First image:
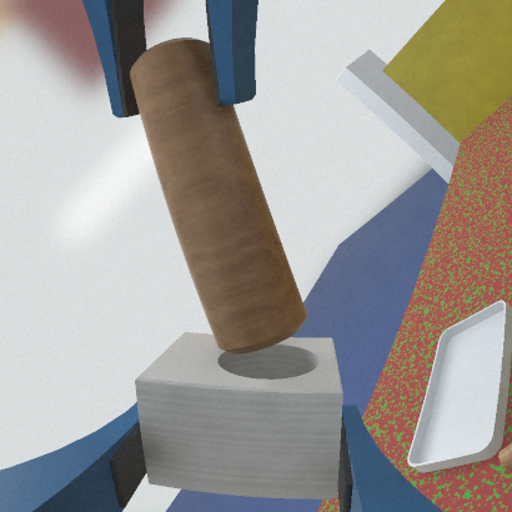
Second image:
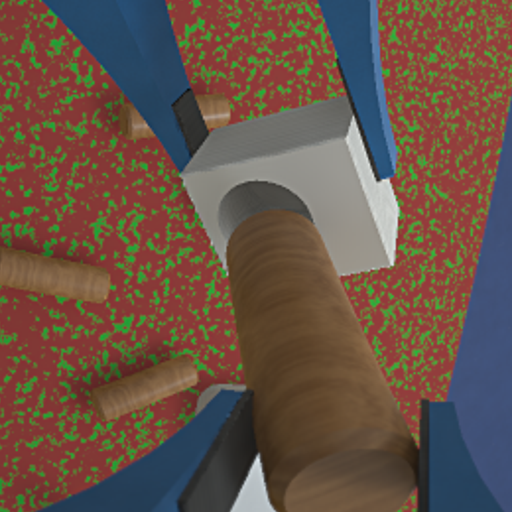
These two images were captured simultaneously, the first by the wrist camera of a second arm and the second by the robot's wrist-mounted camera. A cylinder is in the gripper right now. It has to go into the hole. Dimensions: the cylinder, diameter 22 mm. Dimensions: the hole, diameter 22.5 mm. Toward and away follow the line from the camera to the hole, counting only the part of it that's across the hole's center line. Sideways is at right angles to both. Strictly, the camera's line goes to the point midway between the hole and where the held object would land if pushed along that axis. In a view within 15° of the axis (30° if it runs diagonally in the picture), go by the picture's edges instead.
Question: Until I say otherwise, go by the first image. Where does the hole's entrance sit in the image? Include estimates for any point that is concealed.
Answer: [268, 359]

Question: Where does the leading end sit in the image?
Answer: [265, 337]

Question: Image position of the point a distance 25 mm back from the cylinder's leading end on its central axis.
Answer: [228, 235]

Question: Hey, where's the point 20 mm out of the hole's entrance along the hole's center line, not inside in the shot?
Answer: [268, 271]

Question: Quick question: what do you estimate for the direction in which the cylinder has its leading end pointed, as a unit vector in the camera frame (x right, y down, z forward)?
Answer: [0.34, 0.94, -0.03]

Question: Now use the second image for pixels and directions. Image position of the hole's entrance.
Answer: [265, 224]

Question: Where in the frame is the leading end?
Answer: [274, 249]

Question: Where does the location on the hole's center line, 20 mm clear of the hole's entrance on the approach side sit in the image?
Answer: [243, 276]

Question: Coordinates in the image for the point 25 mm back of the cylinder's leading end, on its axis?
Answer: [291, 311]

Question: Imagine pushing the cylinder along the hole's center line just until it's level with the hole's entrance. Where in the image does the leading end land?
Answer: [277, 241]

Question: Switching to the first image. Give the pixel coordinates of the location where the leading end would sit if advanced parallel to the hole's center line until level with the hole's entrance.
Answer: [265, 352]

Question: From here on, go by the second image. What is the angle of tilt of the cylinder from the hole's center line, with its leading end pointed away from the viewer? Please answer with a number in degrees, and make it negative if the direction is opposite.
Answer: 13

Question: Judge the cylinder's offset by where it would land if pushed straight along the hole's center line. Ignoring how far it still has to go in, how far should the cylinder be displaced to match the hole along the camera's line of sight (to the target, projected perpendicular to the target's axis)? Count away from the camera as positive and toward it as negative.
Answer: -3.0 mm

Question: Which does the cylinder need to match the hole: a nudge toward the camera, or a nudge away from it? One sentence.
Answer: It needs a nudge toward the camera.

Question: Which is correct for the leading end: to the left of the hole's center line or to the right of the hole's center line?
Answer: right

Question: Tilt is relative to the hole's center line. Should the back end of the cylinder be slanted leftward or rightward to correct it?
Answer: It should be slanted leftward.

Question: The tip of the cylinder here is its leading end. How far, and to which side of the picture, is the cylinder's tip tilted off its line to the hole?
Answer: 16° to the left

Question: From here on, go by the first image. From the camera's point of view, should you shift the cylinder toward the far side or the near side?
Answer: The near side

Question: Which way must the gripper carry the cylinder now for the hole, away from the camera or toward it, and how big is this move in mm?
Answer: Toward the camera, 5.0 mm.

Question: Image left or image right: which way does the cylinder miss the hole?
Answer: Image left
